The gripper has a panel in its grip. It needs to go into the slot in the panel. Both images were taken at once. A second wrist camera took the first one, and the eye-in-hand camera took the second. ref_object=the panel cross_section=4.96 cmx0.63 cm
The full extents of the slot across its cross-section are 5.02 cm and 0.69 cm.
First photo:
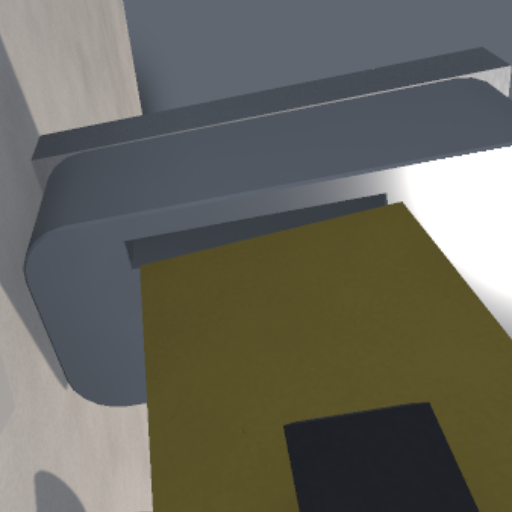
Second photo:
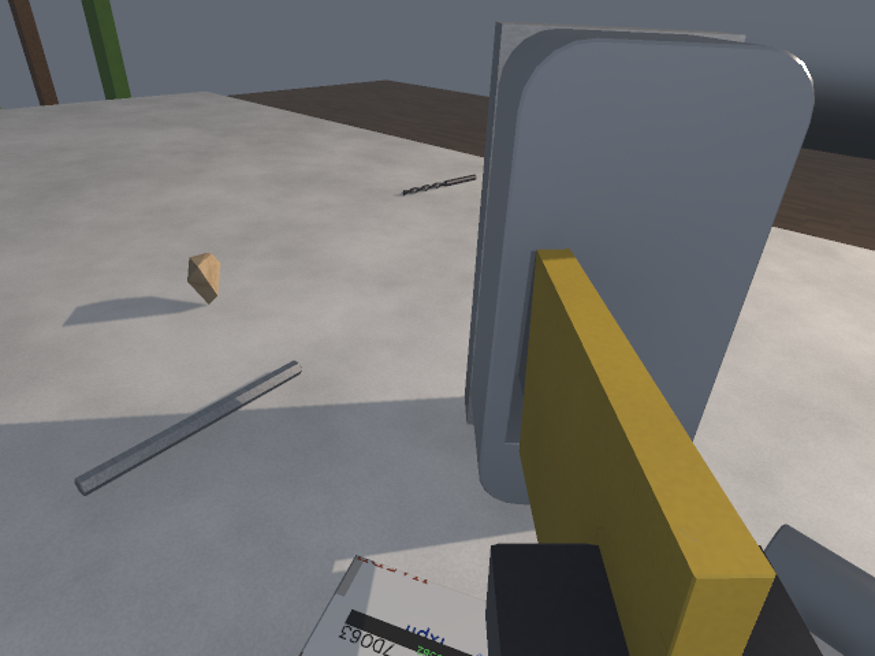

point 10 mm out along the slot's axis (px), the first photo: (262, 264)

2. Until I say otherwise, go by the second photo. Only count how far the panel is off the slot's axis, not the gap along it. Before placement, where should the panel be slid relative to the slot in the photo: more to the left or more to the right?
It should be slid more to the left.

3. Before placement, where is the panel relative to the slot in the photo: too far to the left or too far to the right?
It's too far to the right.
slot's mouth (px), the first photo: (254, 233)
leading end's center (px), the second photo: (541, 359)

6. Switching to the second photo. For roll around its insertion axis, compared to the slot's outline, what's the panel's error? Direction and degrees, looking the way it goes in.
Counterclockwise 2.4°

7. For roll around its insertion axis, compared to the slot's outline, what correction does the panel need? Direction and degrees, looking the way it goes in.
Clockwise 2.4°
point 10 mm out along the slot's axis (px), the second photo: (541, 385)
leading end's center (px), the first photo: (271, 247)
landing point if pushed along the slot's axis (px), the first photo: (267, 234)
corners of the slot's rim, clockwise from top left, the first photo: (124, 242), (385, 194), (386, 224), (132, 270)

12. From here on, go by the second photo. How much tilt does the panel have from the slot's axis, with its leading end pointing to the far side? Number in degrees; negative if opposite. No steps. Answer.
2.6

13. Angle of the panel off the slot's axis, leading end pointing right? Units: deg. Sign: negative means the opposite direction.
-0.8

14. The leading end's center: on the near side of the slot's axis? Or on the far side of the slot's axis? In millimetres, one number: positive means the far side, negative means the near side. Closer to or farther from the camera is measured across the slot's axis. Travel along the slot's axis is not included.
-2.0

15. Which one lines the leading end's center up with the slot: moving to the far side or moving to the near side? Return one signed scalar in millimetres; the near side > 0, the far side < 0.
-2.0
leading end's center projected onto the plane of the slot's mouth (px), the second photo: (538, 349)
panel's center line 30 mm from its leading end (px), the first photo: (315, 361)
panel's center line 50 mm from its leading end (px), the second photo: (608, 559)
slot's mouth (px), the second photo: (533, 358)
